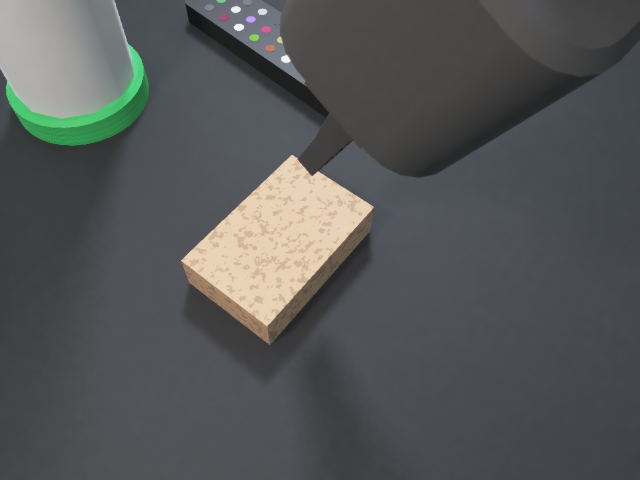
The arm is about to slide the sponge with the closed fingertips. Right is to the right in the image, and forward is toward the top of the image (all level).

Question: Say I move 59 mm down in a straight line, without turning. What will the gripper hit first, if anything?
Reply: The sponge
